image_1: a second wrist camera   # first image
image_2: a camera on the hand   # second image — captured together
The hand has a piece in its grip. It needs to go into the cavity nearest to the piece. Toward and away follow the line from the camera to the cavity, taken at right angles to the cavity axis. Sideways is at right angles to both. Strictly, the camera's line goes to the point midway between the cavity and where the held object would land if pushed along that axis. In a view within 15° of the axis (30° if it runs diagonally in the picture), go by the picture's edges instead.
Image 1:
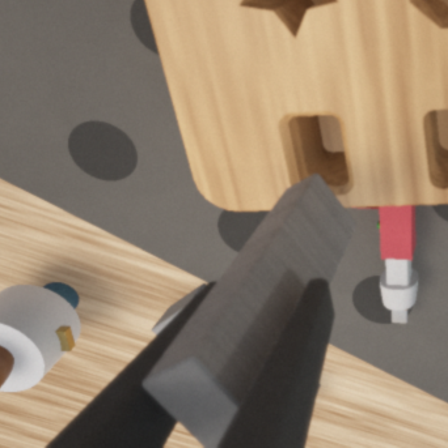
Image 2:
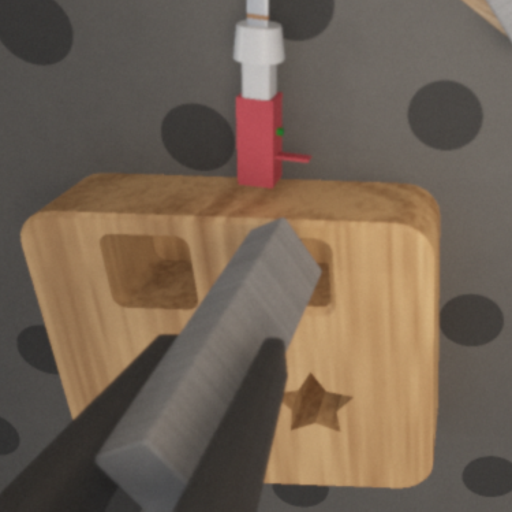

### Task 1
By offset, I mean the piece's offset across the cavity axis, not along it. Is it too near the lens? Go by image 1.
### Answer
No
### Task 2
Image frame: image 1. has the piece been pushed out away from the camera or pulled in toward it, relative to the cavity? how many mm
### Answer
pushed out away from the camera, 10 mm
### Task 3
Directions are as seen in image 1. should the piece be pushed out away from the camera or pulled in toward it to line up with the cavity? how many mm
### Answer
pulled in toward the camera, 10 mm
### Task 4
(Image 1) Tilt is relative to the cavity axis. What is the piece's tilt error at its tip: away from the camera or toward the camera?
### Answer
The tip is off by 2.6° away from the camera.
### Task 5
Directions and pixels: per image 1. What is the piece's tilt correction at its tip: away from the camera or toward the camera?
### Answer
The tip needs 2.6° toward the camera.
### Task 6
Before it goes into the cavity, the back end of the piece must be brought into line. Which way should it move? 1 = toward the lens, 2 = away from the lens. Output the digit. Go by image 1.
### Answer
2
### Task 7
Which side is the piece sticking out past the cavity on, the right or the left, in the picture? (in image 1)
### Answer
right
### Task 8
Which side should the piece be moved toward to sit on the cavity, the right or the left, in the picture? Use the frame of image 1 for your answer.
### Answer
left
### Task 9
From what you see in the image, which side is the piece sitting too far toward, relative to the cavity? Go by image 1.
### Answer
The right
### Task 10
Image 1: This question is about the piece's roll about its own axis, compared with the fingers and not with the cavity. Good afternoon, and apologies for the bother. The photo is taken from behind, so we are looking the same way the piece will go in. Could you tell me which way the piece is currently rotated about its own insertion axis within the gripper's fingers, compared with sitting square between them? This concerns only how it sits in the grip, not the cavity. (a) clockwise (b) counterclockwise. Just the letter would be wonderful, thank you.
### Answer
b
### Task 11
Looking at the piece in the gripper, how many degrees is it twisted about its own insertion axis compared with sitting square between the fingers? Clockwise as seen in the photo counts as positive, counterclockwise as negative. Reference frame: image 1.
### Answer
-27.2°
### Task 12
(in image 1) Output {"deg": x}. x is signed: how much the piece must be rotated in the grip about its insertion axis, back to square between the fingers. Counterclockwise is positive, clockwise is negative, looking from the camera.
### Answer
{"deg": -27.2}
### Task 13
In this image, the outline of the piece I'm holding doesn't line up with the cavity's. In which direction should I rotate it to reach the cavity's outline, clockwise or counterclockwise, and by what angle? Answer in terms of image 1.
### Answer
Clockwise, 27.2°.
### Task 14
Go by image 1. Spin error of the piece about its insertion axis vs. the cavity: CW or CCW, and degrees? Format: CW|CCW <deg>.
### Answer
CCW 27.2
